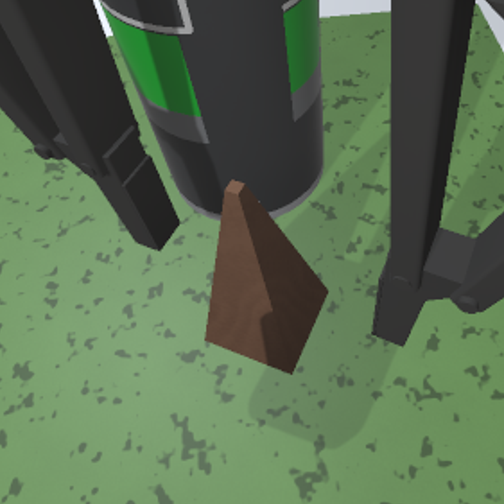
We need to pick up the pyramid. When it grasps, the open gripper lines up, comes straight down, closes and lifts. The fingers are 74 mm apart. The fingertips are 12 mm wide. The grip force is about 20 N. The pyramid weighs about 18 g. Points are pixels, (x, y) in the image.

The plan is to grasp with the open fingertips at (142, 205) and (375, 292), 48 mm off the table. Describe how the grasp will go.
It's held firmly, and lifts cleanly.
